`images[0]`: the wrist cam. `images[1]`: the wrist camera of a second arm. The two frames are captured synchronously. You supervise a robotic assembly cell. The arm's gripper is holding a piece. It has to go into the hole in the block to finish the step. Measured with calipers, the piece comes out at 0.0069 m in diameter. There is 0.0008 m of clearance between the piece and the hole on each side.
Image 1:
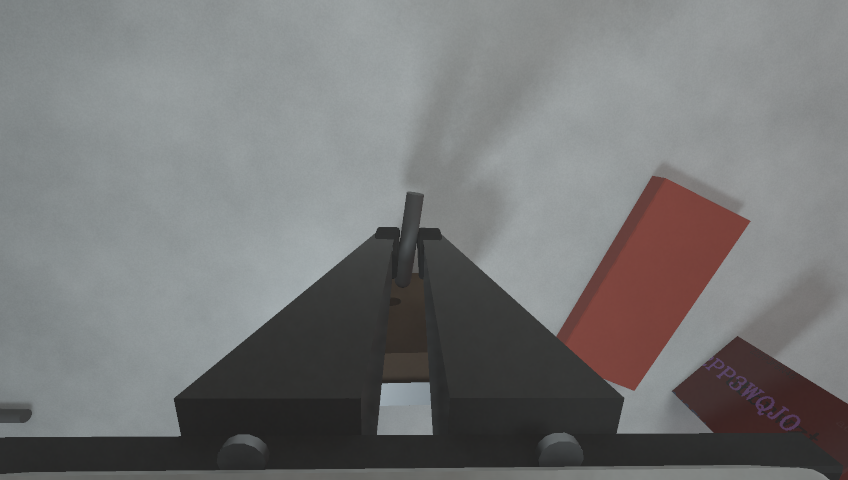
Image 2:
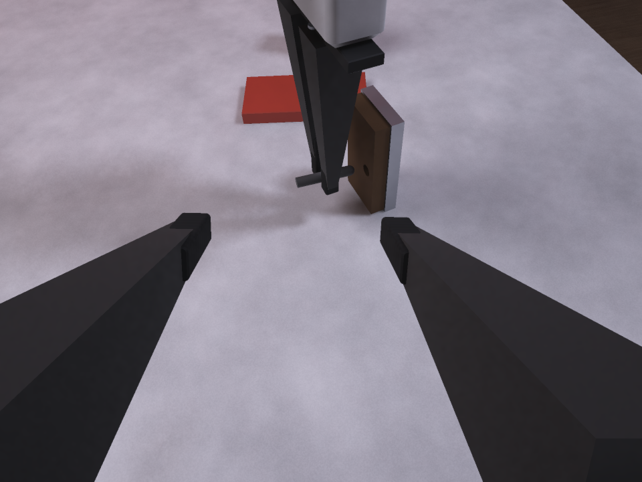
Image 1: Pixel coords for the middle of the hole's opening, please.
[391, 301]

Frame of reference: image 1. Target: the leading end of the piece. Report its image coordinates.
[401, 286]

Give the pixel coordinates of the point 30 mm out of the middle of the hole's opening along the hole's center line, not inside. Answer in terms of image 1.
[389, 232]

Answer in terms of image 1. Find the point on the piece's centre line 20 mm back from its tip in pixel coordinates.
[408, 241]

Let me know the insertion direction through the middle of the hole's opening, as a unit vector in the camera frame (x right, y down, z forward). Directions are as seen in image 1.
[0.00, 0.96, 0.28]

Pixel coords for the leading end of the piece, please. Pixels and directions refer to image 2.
[354, 169]

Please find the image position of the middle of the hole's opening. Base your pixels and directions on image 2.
[366, 170]

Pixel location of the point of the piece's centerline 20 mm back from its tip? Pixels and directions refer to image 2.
[325, 176]

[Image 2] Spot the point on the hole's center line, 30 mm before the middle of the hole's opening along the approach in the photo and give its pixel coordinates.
[324, 185]

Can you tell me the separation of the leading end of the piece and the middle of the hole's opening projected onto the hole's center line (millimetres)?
7

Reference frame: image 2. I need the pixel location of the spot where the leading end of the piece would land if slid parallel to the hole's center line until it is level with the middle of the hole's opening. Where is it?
[363, 166]

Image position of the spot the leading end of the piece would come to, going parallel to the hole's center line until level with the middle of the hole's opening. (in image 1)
[401, 301]

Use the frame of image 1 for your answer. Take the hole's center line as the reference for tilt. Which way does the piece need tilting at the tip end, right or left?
Right

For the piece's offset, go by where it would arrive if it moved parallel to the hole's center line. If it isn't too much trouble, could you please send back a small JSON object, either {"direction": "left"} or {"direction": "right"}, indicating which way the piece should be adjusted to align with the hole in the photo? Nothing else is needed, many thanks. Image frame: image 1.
{"direction": "left"}
